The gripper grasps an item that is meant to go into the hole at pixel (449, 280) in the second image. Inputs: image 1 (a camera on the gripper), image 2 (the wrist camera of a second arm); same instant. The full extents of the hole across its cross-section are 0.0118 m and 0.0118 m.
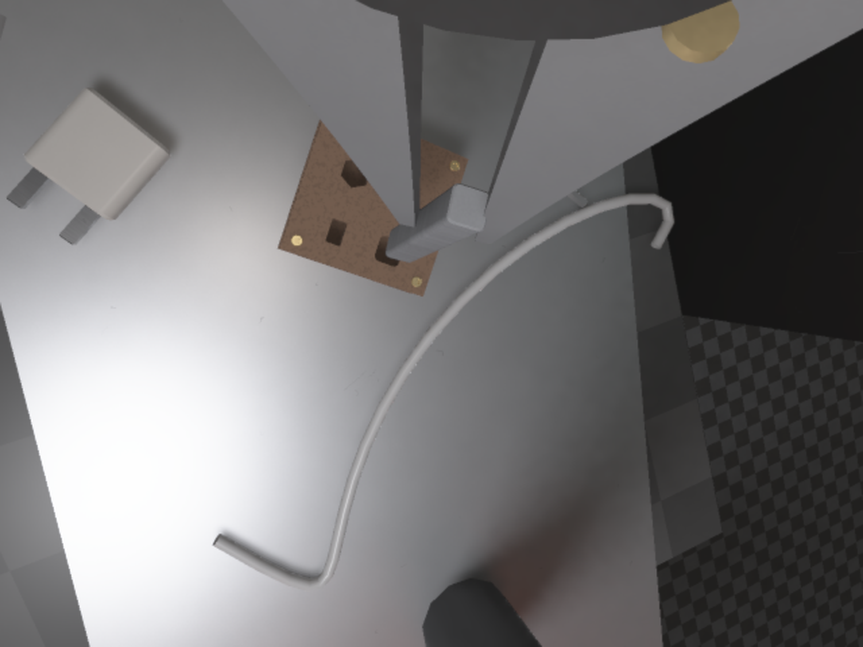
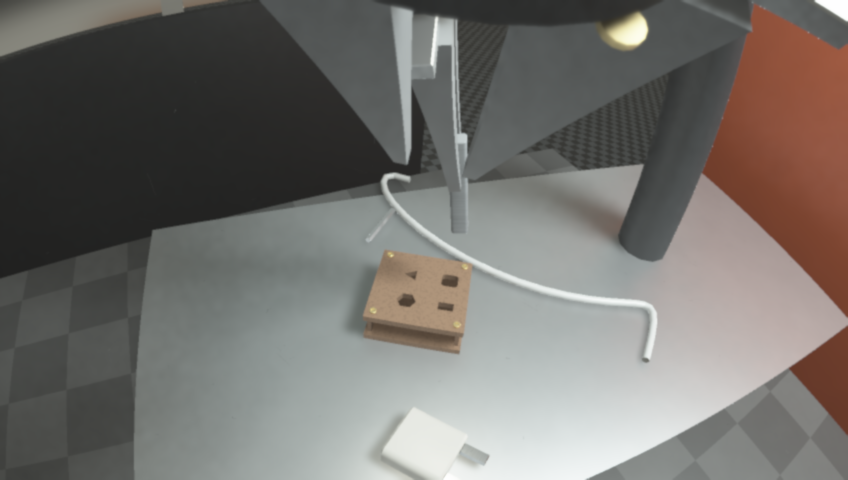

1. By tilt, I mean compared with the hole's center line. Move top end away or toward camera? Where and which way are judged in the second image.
away

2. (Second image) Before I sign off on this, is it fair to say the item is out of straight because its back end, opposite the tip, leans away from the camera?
No

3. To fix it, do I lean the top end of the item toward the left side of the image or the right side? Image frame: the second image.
Right side

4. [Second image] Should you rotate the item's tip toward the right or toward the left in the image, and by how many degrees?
Toward the left, 8°

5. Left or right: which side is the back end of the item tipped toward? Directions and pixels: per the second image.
Left

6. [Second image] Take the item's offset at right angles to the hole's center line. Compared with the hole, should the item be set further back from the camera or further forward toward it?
Further back
